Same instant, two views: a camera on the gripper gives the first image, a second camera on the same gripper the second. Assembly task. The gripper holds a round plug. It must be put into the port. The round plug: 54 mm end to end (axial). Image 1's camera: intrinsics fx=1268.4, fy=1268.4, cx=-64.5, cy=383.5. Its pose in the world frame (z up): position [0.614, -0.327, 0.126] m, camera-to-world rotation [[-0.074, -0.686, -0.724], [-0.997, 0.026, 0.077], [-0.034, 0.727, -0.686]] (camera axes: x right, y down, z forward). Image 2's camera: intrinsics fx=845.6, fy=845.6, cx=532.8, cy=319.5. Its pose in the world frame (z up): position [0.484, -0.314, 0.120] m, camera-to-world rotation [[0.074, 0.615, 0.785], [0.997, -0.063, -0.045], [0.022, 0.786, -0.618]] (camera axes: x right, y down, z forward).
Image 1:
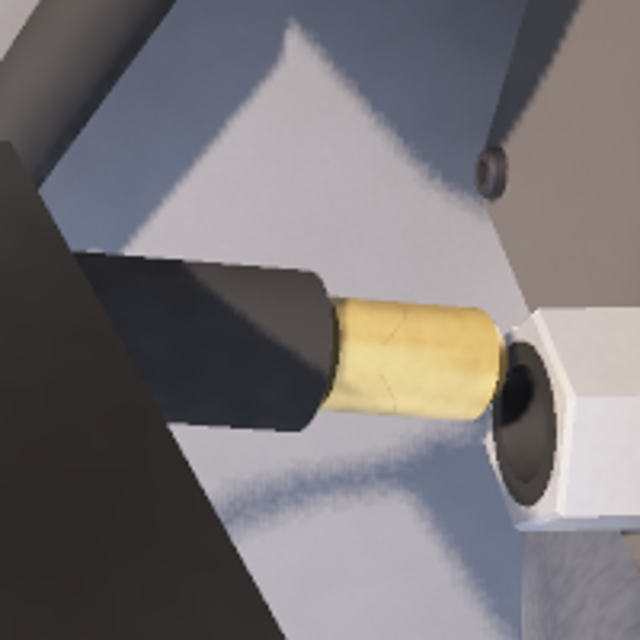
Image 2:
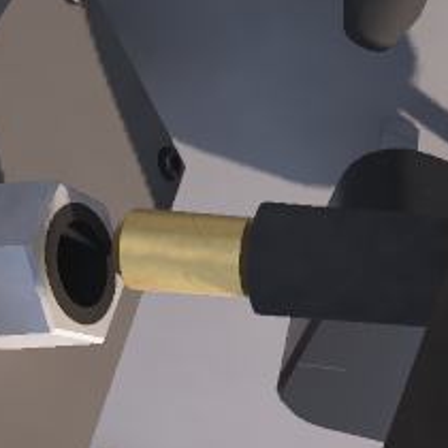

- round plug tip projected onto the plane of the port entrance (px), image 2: [104, 248]
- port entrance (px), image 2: [83, 264]
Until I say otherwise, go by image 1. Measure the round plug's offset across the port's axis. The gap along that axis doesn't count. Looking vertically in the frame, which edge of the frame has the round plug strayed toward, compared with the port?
The top edge
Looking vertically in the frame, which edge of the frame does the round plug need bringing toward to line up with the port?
The bottom edge
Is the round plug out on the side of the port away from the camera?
Yes
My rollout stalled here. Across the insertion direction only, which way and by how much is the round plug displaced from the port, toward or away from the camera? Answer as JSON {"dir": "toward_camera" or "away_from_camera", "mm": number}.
{"dir": "away_from_camera", "mm": 1.1}
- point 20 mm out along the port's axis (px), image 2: [283, 250]
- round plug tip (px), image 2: [123, 247]
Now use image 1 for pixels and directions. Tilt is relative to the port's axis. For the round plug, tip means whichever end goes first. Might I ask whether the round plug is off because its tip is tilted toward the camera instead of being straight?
No
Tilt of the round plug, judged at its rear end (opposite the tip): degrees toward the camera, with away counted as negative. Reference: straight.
9°
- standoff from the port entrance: 2.0 mm
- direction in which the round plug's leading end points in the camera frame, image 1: [0.99, 0.07, 0.08]
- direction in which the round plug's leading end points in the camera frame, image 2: [-0.99, -0.07, -0.08]
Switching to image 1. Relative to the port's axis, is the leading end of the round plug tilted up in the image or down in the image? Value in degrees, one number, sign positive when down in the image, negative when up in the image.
6
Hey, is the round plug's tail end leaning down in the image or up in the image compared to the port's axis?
up
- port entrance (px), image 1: [522, 423]
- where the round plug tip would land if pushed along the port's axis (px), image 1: [514, 365]
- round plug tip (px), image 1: [486, 366]
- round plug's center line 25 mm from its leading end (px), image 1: [151, 340]
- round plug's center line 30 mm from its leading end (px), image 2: [417, 270]
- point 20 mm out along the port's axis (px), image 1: [241, 429]
